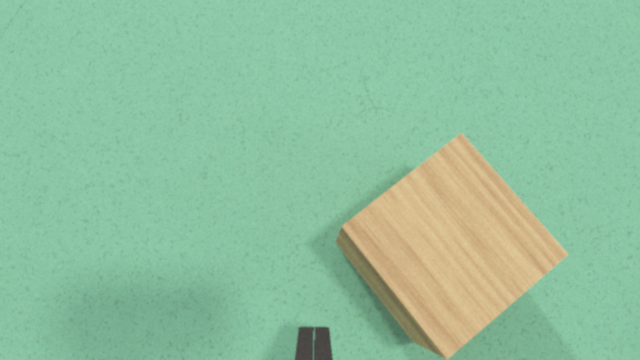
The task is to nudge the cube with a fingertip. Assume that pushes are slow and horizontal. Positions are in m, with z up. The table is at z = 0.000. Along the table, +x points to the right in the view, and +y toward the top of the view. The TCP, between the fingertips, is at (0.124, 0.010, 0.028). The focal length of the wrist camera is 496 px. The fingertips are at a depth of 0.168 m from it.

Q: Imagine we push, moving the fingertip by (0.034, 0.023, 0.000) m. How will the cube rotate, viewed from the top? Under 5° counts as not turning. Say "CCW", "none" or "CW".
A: none

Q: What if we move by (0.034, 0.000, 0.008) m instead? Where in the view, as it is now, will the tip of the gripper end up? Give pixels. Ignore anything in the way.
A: (419, 336)
